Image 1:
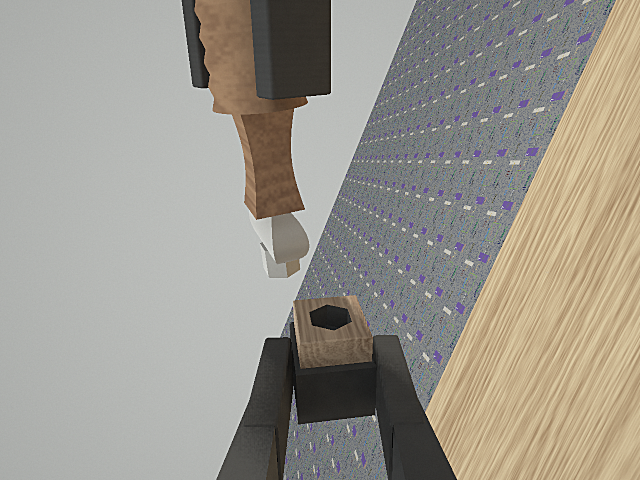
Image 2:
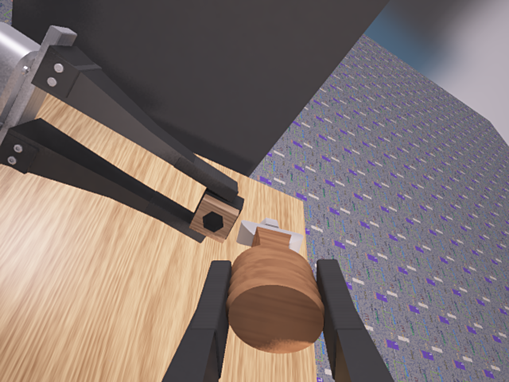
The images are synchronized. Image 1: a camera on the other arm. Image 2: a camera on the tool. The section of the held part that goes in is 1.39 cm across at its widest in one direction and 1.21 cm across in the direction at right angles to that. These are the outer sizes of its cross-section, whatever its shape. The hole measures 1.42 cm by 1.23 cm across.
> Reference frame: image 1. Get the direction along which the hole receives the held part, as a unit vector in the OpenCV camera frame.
[0.01, 0.91, 0.41]
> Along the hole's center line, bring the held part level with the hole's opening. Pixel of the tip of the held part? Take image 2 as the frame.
(268, 227)
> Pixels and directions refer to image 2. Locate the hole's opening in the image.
(213, 221)
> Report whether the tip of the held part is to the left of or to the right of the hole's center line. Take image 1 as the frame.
Left
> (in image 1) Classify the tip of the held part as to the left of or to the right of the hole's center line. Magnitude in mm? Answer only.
Left, 15.7 mm
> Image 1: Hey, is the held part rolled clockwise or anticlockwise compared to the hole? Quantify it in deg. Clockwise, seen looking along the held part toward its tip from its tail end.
Anticlockwise, 13.2°
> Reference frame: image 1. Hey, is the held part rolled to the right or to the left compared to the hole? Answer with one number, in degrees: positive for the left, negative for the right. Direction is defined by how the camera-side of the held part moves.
-13.2
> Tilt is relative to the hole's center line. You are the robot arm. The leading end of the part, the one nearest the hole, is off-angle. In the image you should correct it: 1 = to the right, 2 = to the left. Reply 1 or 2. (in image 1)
2
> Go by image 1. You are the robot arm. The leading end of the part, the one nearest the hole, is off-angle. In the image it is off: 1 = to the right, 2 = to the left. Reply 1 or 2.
1
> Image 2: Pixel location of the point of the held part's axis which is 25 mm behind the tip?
(270, 244)
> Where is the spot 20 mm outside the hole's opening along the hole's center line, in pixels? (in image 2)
(207, 236)
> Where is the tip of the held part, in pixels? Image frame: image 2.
(268, 227)
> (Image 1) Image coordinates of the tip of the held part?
(282, 270)
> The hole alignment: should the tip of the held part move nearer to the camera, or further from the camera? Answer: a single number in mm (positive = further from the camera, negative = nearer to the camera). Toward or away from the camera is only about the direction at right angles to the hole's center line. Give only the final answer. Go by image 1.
-29.9
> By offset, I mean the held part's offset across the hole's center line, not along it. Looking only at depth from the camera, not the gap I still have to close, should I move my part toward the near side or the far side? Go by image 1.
Toward the near side.
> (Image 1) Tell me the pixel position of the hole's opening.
(330, 316)
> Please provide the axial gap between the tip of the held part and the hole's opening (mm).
0.9 mm
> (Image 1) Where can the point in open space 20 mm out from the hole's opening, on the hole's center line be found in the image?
(330, 259)
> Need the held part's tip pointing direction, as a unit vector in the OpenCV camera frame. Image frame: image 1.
[0.08, 0.90, 0.42]
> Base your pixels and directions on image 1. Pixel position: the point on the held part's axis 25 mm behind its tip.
(273, 206)
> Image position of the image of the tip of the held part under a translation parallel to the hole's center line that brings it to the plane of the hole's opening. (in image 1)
(282, 272)
